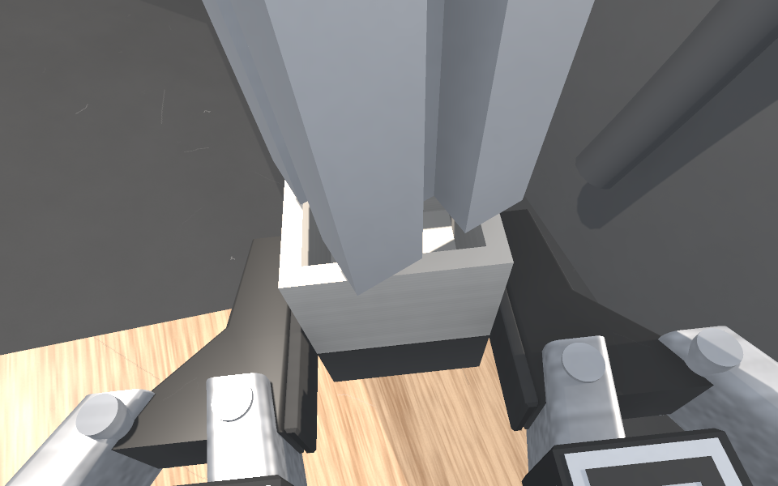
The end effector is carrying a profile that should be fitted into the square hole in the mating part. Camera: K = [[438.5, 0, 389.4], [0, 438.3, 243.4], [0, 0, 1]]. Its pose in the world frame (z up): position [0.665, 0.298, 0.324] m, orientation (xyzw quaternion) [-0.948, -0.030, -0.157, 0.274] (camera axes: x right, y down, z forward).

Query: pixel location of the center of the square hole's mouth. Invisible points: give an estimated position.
x=385, y=186
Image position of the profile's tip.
x=391, y=179
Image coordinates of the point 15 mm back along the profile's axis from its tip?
x=382, y=65
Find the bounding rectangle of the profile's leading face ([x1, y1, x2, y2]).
[273, 90, 522, 295]
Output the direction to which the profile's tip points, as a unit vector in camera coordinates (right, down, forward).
[0.06, 0.49, 0.87]
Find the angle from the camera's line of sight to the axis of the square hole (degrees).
41 degrees
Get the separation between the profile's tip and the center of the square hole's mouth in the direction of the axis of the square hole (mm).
5.4 mm
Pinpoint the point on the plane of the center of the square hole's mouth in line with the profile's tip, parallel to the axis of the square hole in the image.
x=394, y=209
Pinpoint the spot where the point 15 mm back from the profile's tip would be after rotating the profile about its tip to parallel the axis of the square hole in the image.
x=380, y=56
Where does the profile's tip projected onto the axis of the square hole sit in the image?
x=382, y=155
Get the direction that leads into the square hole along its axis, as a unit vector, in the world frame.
[0.38, -0.03, -0.93]
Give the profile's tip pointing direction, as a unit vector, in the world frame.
[0.37, 0.05, -0.93]
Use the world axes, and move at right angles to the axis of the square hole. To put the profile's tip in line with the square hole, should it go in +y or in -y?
+y
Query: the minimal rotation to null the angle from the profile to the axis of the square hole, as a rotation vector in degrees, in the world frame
[-4, 0, -2]
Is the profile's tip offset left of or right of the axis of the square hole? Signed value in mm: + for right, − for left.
0.8
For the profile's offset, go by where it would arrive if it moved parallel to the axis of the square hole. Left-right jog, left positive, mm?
0.8 mm
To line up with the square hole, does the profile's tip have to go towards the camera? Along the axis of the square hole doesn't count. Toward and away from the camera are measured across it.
No
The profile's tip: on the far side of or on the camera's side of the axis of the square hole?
Camera's side
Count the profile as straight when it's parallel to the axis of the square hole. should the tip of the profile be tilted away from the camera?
no
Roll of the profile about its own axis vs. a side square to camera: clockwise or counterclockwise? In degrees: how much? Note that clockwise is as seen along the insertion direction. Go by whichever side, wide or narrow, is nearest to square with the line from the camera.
Counterclockwise, 28 degrees
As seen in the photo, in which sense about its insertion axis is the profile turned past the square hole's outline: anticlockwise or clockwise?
anticlockwise
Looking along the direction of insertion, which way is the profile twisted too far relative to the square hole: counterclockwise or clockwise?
counterclockwise
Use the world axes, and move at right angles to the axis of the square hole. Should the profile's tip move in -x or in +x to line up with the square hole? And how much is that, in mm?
-x, 0.8 mm
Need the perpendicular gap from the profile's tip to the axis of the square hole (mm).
3.9 mm
